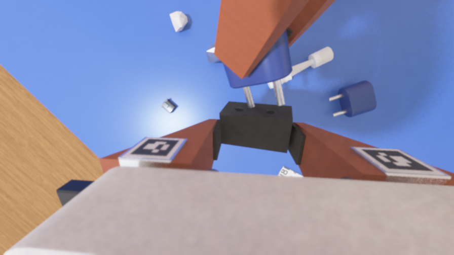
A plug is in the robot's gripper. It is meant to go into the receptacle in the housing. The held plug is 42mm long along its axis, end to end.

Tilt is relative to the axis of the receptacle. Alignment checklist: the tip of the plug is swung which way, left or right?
right
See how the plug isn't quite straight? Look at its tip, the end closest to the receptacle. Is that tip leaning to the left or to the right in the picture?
Right
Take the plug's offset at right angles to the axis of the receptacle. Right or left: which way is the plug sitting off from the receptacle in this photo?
right
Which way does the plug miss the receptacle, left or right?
right
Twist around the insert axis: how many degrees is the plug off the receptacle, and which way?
16.6°, clockwise
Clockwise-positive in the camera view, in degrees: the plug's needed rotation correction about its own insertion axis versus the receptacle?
-16.6°
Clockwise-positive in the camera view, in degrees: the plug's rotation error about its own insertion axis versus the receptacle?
16.6°
